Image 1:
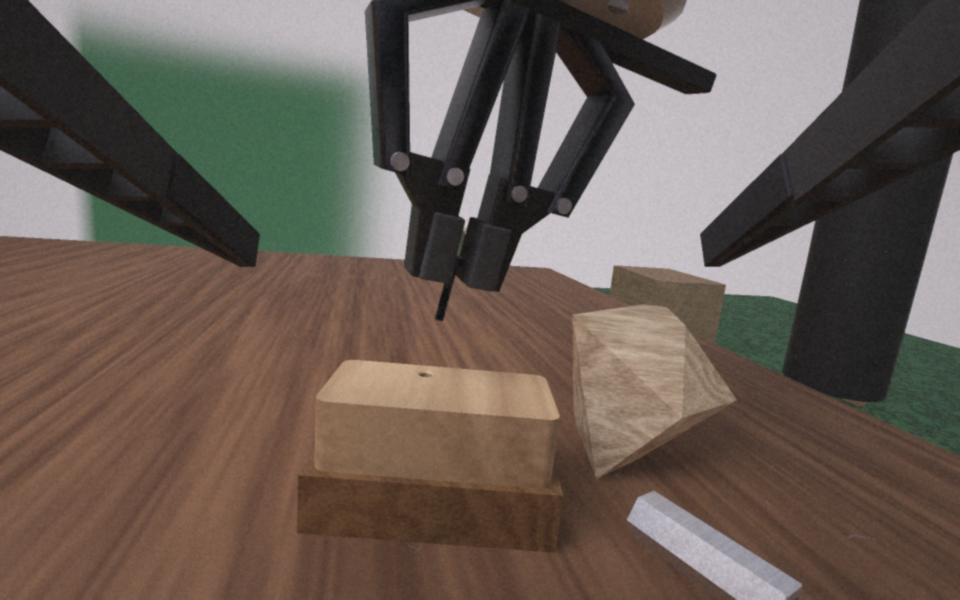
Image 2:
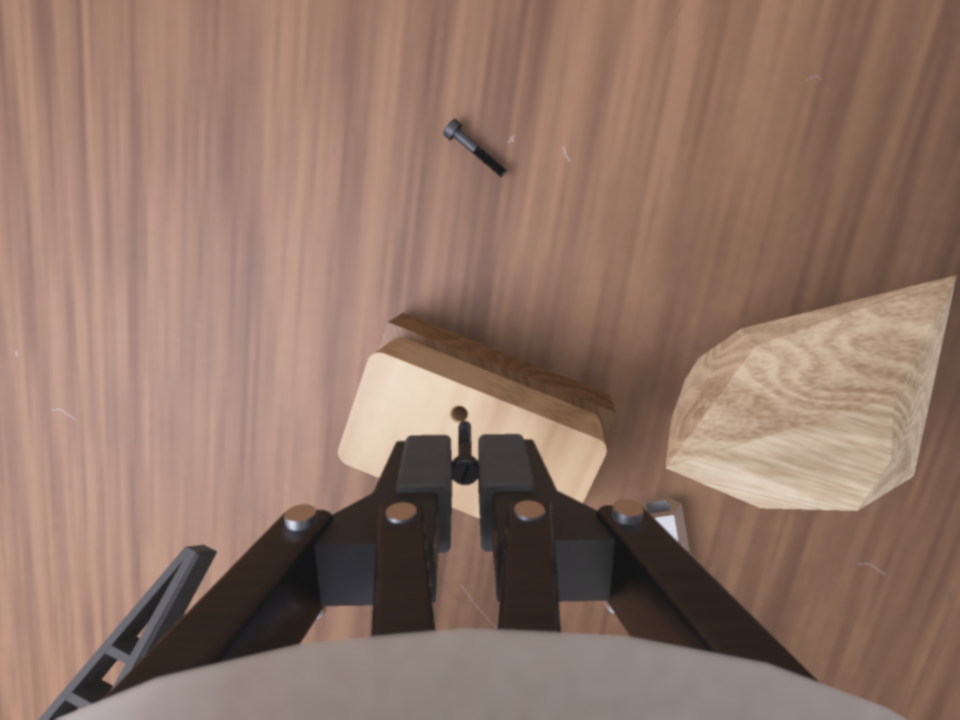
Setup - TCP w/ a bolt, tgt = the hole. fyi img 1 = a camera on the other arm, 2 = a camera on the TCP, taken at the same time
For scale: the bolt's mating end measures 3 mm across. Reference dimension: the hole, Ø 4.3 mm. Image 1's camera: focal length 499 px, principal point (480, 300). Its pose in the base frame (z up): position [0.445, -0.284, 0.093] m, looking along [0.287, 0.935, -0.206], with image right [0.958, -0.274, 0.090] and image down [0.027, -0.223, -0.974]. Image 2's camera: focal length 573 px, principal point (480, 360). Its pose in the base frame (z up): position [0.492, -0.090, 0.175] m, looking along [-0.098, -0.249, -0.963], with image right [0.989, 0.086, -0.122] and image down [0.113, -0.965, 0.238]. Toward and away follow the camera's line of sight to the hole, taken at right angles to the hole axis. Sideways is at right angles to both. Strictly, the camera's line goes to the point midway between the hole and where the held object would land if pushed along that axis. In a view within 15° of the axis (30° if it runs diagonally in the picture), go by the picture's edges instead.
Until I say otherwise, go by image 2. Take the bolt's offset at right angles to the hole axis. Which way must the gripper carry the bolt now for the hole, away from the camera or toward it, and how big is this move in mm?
Away from the camera, 4.3 mm.
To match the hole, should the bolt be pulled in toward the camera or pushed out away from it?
Pushed out
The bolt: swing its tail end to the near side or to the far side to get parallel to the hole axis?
near side
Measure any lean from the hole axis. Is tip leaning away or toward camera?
toward
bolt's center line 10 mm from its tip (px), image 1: (446, 289)
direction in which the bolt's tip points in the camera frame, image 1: [-0.26, 0.94, 0.24]
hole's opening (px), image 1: (426, 374)
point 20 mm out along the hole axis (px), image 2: (445, 443)
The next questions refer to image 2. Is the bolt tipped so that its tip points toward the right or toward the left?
Its tip points toward the left.
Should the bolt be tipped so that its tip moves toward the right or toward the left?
Its tip should move toward the right.
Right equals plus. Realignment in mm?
-2.3 mm
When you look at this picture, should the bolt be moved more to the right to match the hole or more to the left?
left
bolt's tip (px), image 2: (464, 426)
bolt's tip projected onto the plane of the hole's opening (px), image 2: (474, 403)
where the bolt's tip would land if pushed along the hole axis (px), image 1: (435, 370)
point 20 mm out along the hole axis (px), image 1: (430, 311)
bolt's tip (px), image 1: (439, 319)
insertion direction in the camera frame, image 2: [0.12, -0.24, 0.96]
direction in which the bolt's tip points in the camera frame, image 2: [-0.03, -0.33, 0.94]
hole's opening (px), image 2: (459, 414)
